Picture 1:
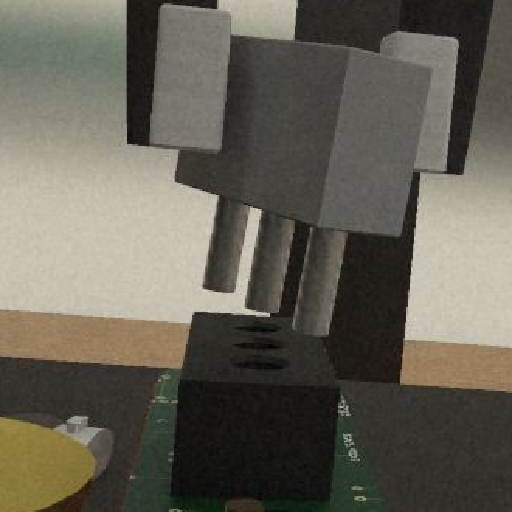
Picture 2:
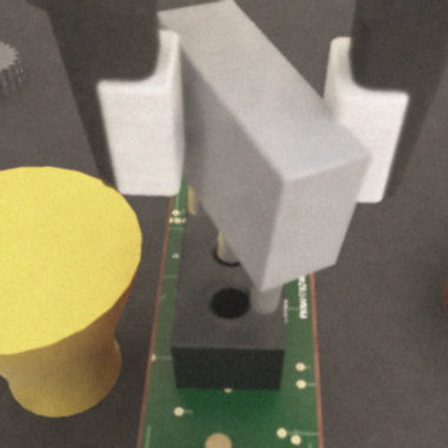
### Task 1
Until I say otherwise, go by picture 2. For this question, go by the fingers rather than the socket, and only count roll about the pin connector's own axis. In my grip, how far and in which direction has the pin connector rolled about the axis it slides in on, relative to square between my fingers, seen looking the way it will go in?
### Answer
30.3° counterclockwise
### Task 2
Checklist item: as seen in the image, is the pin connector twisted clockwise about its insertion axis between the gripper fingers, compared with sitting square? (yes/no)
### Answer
No
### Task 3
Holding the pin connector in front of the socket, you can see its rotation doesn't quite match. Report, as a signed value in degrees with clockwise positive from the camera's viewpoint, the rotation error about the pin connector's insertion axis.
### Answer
-30.3 degrees
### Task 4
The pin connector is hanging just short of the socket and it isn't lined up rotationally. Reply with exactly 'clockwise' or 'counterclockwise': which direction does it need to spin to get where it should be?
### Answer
clockwise
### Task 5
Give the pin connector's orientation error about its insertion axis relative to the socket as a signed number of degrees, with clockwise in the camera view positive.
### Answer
-30.3°
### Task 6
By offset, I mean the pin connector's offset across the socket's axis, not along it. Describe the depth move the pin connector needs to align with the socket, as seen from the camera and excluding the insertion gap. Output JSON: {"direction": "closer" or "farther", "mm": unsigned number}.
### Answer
{"direction": "farther", "mm": 5.8}
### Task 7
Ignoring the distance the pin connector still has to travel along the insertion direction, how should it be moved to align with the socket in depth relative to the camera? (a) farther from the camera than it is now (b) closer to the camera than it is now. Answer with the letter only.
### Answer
a
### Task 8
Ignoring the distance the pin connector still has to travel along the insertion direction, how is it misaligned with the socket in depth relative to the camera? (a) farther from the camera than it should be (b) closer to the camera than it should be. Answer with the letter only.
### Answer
b
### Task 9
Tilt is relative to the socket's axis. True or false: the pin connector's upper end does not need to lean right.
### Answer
true
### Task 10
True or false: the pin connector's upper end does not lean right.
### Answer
false
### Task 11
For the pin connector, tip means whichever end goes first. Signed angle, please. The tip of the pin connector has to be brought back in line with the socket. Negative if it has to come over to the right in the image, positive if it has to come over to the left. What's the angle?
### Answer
-5.3°
